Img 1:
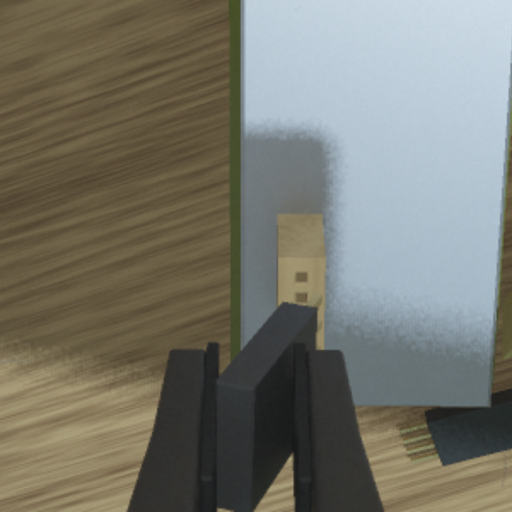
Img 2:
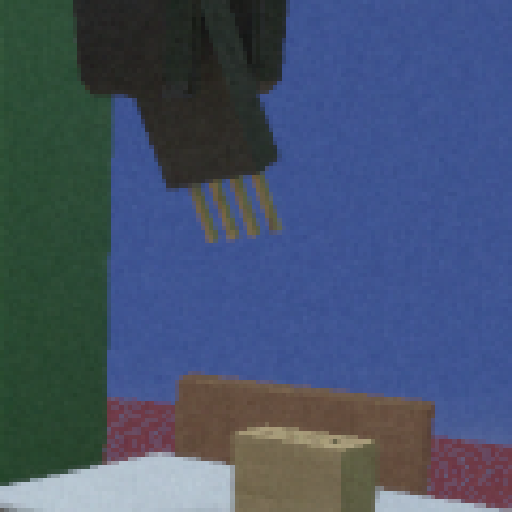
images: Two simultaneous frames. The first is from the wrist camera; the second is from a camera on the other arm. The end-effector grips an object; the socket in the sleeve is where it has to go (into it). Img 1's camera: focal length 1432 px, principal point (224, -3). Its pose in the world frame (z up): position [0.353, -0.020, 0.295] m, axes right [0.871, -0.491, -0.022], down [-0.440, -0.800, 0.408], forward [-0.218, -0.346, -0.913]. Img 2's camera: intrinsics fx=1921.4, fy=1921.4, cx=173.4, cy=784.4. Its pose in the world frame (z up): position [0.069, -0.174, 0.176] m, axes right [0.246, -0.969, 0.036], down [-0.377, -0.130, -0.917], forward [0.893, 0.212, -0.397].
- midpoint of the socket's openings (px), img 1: (301, 309)
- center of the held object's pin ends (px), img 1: (317, 336)
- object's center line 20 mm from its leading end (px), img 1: (266, 404)
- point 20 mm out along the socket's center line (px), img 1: (305, 391)
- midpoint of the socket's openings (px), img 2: (303, 437)
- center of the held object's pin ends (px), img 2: (244, 236)
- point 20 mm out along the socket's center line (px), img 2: (305, 267)
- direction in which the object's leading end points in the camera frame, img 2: [0.35, 0.82, 0.45]
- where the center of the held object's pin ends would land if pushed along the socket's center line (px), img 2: (245, 426)
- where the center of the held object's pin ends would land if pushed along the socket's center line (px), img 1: (310, 246)

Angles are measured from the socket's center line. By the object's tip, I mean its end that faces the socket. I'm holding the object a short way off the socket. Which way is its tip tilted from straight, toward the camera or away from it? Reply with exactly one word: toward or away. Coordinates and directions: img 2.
away

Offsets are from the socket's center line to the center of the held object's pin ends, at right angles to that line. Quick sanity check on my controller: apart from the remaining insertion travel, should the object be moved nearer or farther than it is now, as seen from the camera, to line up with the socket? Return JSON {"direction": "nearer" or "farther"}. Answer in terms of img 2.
{"direction": "nearer"}
